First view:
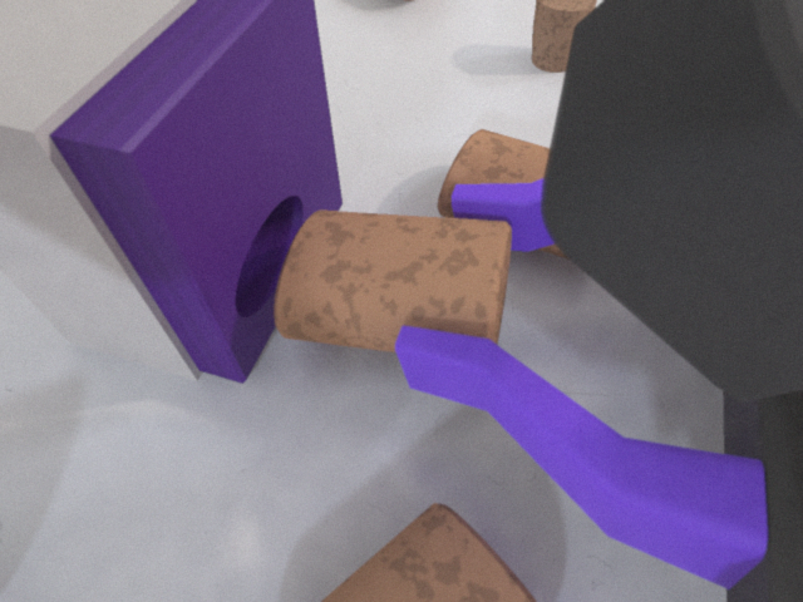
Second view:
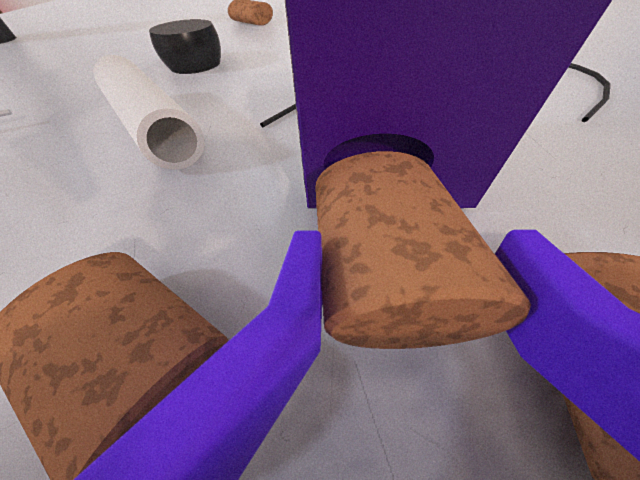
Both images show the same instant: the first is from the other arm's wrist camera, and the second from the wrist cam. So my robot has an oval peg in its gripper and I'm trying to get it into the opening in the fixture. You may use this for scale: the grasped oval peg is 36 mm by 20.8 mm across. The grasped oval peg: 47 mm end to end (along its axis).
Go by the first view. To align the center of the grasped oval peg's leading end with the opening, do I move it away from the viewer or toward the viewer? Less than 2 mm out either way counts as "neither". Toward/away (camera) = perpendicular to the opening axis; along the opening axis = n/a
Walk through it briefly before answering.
The first view: leading end at (302, 271), opening at (272, 254)
The second view: leading end at (372, 181), opening at (377, 163)
Let g be the gap along the axis, d the offset away from the first view's camera, and s the offset downward in the first view
s ≈ 2.2 mm
In the first view it looks 7.6 mm out along the axis: 0.91 g + 0.42 d = 7.6
In the second view it looks 4.9 mm out along the axis: 0.59 g + 0.77 d + 0.25 s = 4.9
Solving: g = 8.9 mm, d = -1.2 mm
Final answer: neither
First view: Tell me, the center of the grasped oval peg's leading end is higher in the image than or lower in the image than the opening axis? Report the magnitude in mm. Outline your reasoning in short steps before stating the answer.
Leading end at (302, 271), opening at (272, 254)
Gap along the axis ≈ 9.0 mm
Pushed straight in, it lands at (267, 262)
Its miss has a component of 9.3 px toward the bottom of the picture
Scale that way ≈ 4.12 px/mm
Offset = 9.3 / 4.12 = 2.3 mm
Final answer: 2.3 mm lower
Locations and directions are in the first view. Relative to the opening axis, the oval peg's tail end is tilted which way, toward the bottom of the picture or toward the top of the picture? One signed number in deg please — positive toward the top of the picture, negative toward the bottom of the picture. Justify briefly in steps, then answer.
Leading end at (302, 271)
30 mm back along its center line: (424, 282)
If it were straight, that would be at (422, 301)
The difference has a component of 18.3 px toward the top of the picture
At about 4.42 px/mm, that's 18.3 / 4.42 = 4.1 mm
Its tail end leans asin(4.1 / 30) = 8° that way, so its leading end points toward the bottom of the picture
Final answer: 8
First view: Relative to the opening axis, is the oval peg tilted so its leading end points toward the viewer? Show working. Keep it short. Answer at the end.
If it were straight, the oval peg would be seen about 68° from end-on
It's seen about 65° from end-on
Its tail end leans 68 - 65 = 3° toward the viewer, so its leading end points away from the viewer
Final answer: No
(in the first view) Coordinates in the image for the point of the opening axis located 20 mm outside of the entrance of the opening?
(348, 272)
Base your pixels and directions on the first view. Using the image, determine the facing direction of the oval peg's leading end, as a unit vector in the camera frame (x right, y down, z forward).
[-0.96, -0.10, 0.25]
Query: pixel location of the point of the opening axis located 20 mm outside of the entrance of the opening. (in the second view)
(386, 205)
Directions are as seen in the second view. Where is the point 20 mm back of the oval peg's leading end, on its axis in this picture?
(388, 224)
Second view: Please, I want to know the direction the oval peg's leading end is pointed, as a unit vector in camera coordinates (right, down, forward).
[-0.05, -0.70, 0.71]
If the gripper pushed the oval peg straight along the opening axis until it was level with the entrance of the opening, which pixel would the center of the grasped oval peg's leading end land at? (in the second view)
(370, 164)
